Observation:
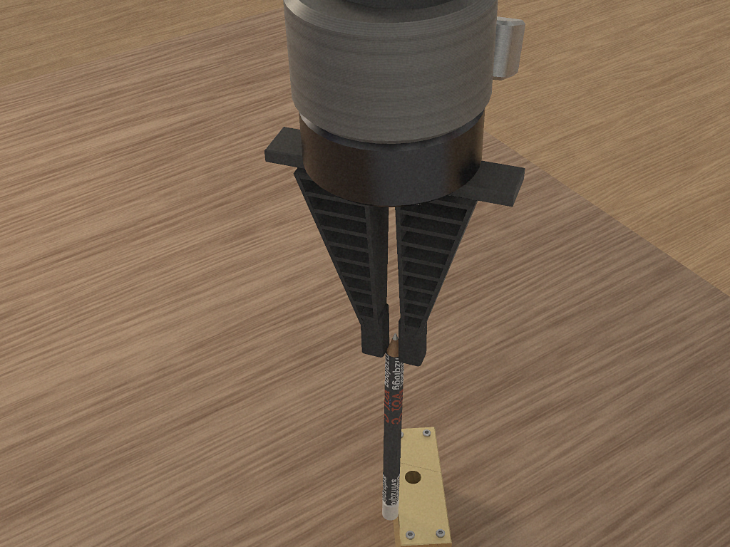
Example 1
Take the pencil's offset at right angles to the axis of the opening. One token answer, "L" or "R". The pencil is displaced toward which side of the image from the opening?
L

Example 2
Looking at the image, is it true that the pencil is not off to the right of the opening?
Yes

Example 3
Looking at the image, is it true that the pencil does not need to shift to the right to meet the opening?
No

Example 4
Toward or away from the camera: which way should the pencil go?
Away from the camera

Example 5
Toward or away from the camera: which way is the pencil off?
Toward the camera
